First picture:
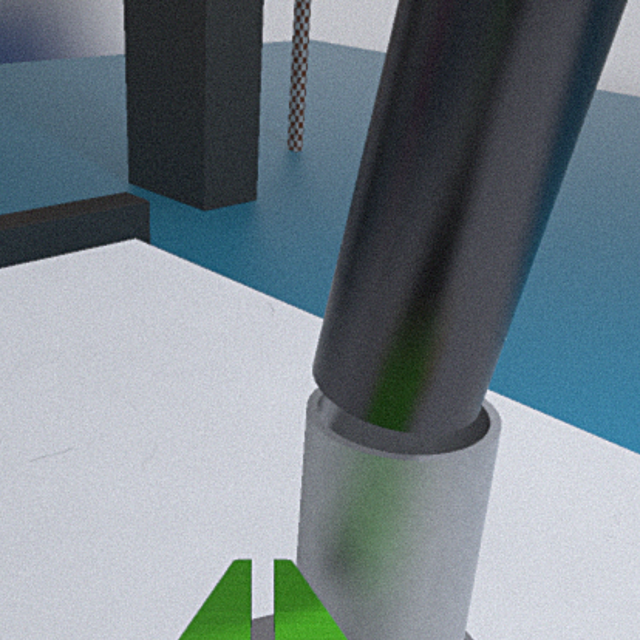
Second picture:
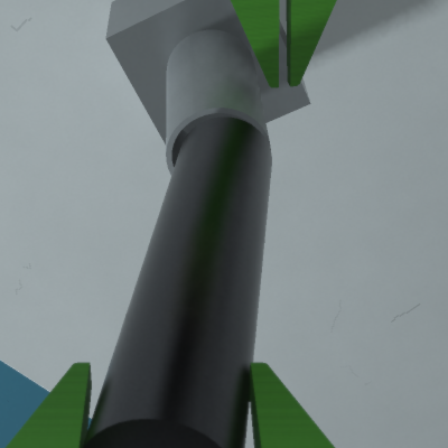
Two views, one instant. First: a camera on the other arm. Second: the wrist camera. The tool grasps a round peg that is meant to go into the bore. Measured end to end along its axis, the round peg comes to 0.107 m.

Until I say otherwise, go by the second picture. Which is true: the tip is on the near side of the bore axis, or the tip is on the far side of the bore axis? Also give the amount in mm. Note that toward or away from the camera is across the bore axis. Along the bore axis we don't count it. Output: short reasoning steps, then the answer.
The second picture: tip at x=225, y=160, bore at x=218, y=155
The first picture: tip at x=396, y=384, bore at x=403, y=412
Let g be the gap along the axis, d the offset away from the second picture's camera, and s the offset to the right in the second picture
s ≈ 1.6 mm
In the second picture it looks 1.4 mm out along the axis: 0.49 g + 0.87 d - 0.01 s = 1.4
In the first picture it looks 3.5 mm out along the axis: 0.89 g + 0.44 d - 0.11 s = 3.5
Solving: g = 4.6 mm, d = -1.0 mm
Final answer: Near side, 1.0 mm
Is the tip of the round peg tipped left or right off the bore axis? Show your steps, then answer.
Tip at x=225, y=160
50 mm back along its center line: x=203, y=266
If it were straight, that would be at x=238, y=287
The difference has a component of 33.0 px left
At about 5.15 px/mm, that's 33.0 / 5.15 = 6.4 mm
Its rear end leans asin(6.4 / 50) = 7° that way, so its tip points right
Final answer: Right
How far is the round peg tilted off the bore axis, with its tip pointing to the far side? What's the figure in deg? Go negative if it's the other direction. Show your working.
If it were straight, the round peg would be seen about 30° from end-on
It's seen about 24° from end-on
Its rear end leans 30 - 24 = 6° to the near side, so its tip points to the far side
Final answer: +6
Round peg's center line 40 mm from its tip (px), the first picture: x=488, y=74
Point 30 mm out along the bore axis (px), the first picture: x=430, y=189
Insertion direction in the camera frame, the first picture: [-0.04, 0.87, 0.49]
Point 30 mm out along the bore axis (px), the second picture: x=224, y=222
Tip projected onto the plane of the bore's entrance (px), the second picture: x=224, y=151
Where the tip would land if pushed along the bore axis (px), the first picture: x=392, y=415
